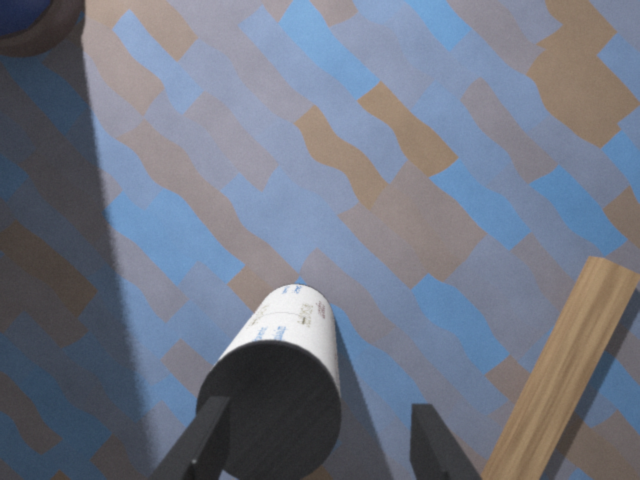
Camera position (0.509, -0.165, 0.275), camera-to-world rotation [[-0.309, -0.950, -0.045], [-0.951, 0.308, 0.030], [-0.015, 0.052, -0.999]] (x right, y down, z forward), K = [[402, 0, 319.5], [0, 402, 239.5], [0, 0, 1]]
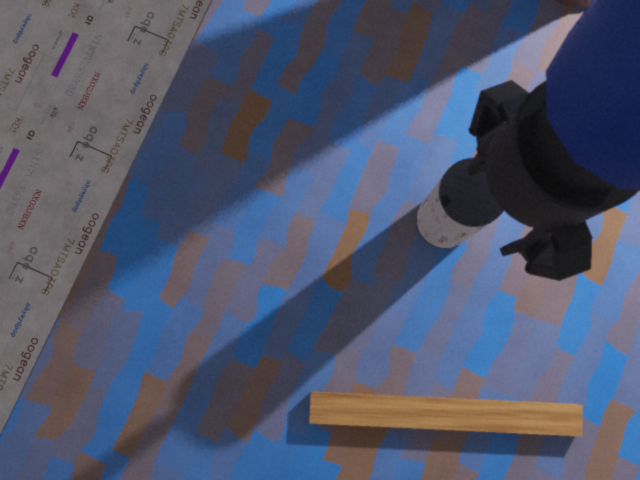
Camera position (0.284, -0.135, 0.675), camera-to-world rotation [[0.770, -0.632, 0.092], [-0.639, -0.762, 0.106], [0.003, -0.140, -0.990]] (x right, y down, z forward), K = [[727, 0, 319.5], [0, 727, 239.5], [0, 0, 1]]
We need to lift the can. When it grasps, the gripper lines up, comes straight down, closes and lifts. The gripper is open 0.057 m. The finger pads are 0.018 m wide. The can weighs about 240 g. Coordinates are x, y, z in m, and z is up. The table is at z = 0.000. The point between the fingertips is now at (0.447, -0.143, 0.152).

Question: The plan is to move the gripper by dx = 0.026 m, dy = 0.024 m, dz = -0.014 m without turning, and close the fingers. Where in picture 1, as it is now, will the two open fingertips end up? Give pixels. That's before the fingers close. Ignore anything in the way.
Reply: (151, 356) and (312, 362)

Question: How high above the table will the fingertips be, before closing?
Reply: 0.137 m

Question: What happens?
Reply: The fingers miss it, and close on air.

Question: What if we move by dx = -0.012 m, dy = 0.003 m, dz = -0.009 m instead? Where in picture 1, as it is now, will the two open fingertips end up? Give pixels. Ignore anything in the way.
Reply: (239, 446) and (407, 452)
